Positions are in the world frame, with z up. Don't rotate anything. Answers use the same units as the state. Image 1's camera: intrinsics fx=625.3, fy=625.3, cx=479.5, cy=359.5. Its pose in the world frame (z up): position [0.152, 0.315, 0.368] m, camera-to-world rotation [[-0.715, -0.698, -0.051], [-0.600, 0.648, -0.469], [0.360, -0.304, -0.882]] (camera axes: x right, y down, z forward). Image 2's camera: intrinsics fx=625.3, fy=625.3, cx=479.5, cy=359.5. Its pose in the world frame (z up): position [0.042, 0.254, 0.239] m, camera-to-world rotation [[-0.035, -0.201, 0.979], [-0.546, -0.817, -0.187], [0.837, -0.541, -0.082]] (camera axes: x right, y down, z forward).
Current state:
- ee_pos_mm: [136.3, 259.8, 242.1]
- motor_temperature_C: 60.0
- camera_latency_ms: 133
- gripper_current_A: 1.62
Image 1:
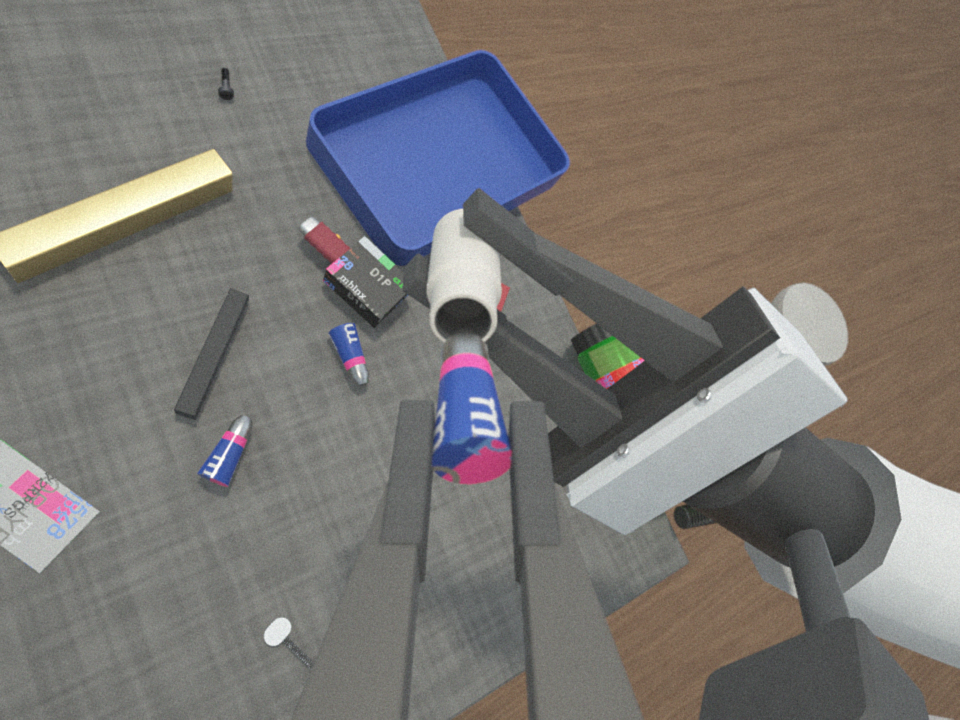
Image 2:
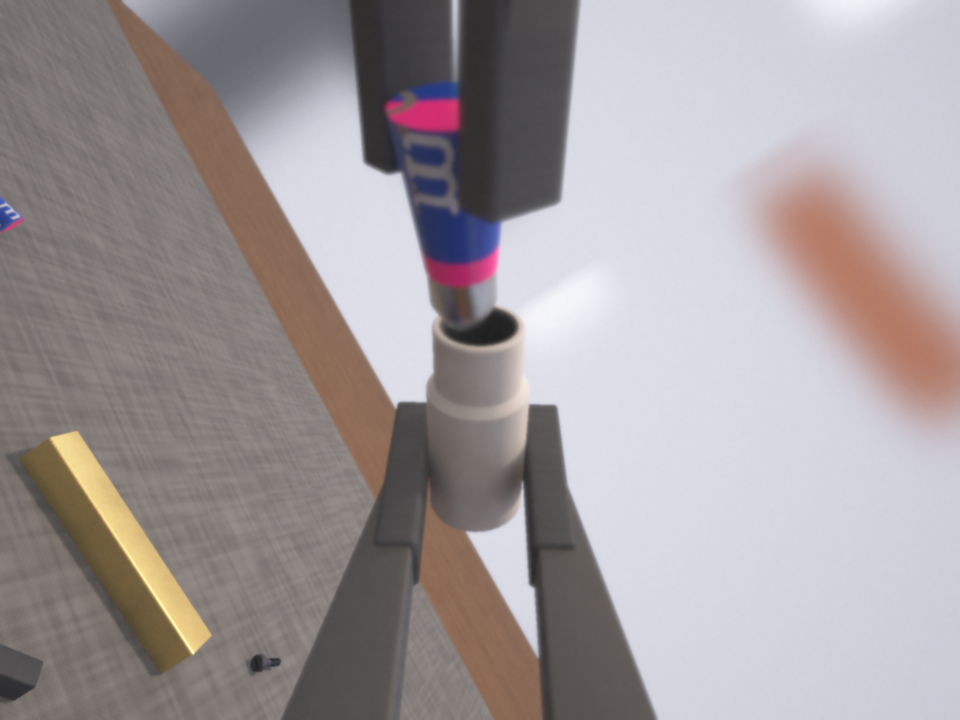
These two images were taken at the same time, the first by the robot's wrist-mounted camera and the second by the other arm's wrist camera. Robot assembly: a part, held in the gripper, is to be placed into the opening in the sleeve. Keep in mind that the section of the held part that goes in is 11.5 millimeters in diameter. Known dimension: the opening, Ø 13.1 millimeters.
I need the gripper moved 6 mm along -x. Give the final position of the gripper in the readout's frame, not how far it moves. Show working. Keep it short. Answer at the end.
Now at [136.3, 259.8, 242.1]
Move by [-6.0, 0.0, 0.0]
x: 136.3 - 6.0 = 130.3
y: 259.8 + 0.0 = 259.8
z: 242.1 + 0.0 = 242.1
So: [130.3, 259.8, 242.1]

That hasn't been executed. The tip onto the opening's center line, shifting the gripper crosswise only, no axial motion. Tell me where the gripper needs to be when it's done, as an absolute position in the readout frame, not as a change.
[138.2, 259.1, 244.7]

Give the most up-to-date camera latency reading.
133 ms
